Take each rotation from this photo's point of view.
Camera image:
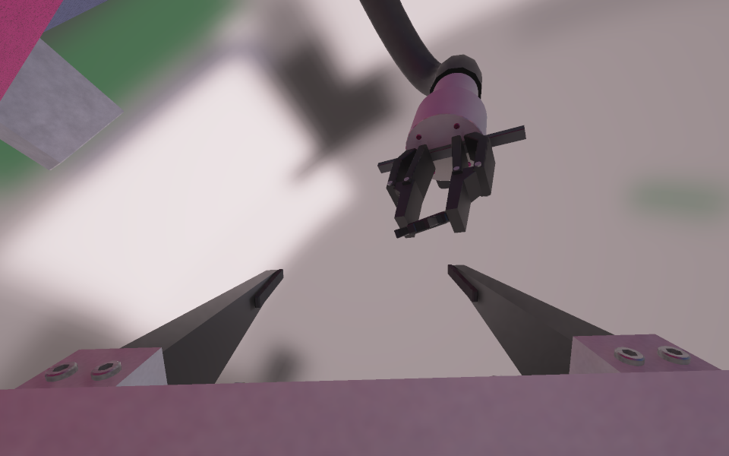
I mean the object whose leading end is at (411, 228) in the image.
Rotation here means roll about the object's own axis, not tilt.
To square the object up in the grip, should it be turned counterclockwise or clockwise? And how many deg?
Clockwise, 12°

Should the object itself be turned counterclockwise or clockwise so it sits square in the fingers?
Clockwise
